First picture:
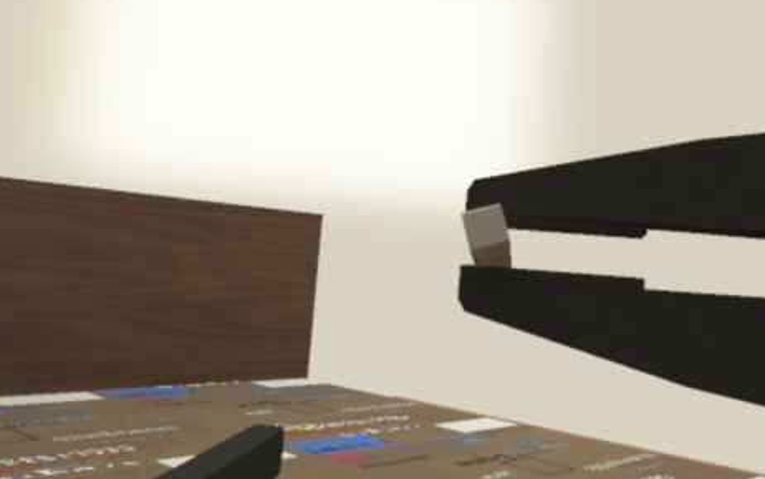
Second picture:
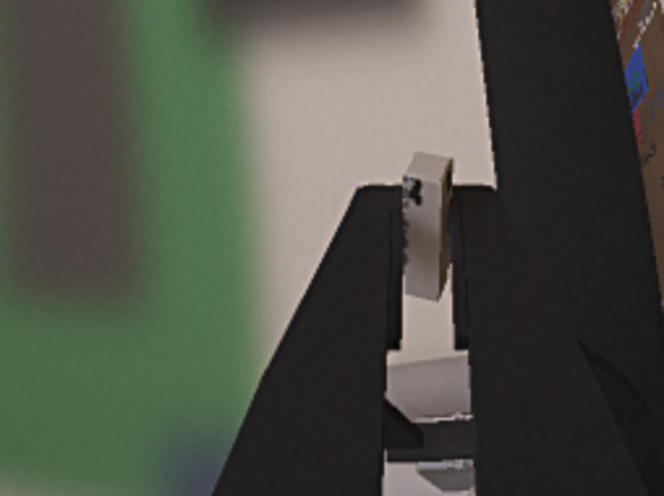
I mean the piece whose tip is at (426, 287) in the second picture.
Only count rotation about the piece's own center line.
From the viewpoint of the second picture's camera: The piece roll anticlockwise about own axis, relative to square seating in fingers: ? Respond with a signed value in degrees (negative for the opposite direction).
-18.4

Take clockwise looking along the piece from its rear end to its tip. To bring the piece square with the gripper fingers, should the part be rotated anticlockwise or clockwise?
anticlockwise

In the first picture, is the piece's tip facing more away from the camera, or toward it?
toward

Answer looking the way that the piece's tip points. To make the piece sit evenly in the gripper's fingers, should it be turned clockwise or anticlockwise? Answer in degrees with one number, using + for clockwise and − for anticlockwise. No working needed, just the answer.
-18.4
